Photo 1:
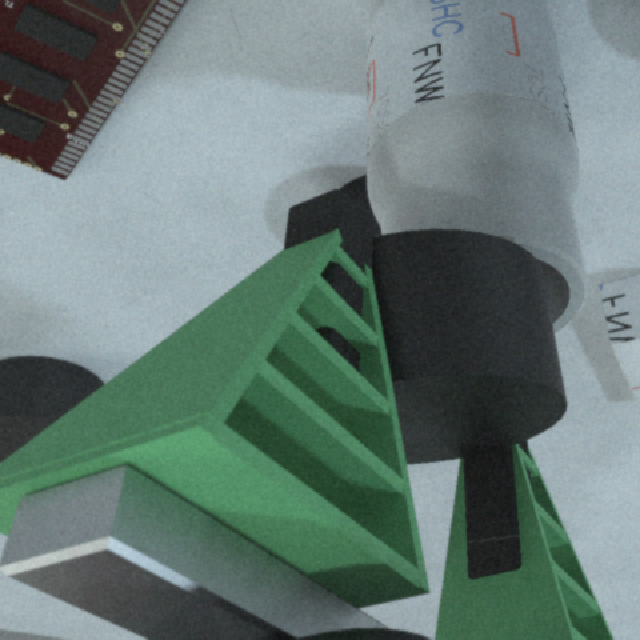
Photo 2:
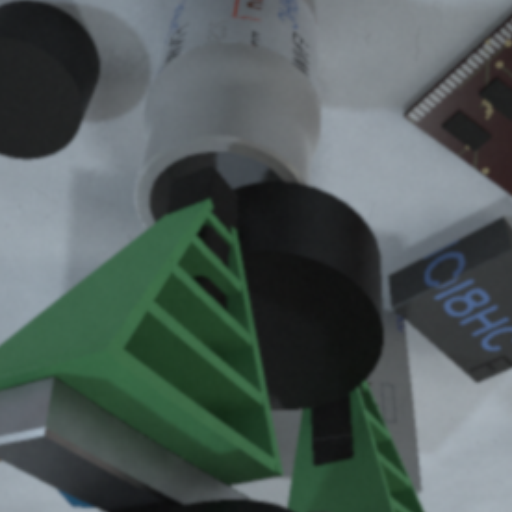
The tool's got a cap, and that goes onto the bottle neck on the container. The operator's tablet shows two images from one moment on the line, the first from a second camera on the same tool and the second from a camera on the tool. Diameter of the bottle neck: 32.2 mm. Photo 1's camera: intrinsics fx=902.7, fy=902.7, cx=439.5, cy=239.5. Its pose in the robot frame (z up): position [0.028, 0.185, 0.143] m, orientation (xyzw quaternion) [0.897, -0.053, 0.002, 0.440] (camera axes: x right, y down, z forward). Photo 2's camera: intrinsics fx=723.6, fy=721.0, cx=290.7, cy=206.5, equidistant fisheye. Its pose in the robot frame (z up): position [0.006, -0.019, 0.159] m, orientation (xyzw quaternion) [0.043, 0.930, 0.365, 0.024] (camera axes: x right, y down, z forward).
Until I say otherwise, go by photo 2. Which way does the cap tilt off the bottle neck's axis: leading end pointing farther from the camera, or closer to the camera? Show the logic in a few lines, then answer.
Leading end at [281, 264]
10 mm back along its center line: [276, 300]
If it were straight, that would be at [280, 306]
The difference has a component of 5.3 px closer to the camera
At about 3.63 px/mm, that's 5.3 / 3.63 = 1.5 mm
Its rear end leans asin(1.5 / 10) = 9° that way, so its leading end points farther from the camera
Final answer: farther
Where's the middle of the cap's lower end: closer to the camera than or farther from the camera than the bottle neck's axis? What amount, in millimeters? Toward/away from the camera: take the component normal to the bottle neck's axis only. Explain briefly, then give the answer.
Photo 2: leading end at [281, 264], bottle neck at [221, 208]
Photo 1: leading end at [416, 292], bottle neck at [485, 302]
Let g be the gap along the axis, d the offset away from photo 2's camera, and s the offset to the right in photo 2
s ≈ 11.7 mm
In photo 2 it looks 8.9 mm out along the axis: 0.69 g + 0.73 d - 0.05 s = 8.9
In photo 1 it looks -2.4 mm out along the axis: 0.83 g - 0.54 d - 0.1 s = -2.4
Solving: g = 4.3 mm, d = 8.9 mm
Final answer: 8.9 mm farther
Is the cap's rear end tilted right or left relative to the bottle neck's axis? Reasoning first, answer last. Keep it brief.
Leading end at [281, 264]
10 mm back along its center line: [276, 300]
If it were straight, that would be at [280, 306]
The difference has a component of 4.2 px left
At about 5.73 px/mm, that's 4.2 / 5.73 = 0.7 mm
Its rear end leans asin(0.7 / 10) = 4° that way, so its leading end points right
Final answer: left
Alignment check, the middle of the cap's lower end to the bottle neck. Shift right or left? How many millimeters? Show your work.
Leading end at [281, 264], bottle neck at [221, 208]
Gap along the axis ≈ 4.4 mm
Pushed straight on, it lands at [282, 247]
Its miss has a component of 63.4 px right
Scale that way ≈ 5.43 px/mm
Offset = 63.4 / 5.43 = 11.7 mm
Final answer: 11.7 mm left
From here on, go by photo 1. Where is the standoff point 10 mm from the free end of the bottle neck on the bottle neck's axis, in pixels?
[491, 358]
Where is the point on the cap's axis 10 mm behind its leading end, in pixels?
[422, 357]
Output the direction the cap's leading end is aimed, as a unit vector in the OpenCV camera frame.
[-0.11, -0.87, 0.48]
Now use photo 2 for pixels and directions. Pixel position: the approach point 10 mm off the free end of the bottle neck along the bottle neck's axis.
[216, 248]
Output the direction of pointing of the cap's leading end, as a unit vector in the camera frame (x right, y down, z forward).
[0.07, -0.56, 0.83]
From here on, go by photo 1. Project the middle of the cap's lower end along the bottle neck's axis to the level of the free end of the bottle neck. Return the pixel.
[415, 267]
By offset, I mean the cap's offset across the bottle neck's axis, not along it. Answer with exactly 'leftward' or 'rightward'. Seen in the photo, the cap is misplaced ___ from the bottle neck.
leftward
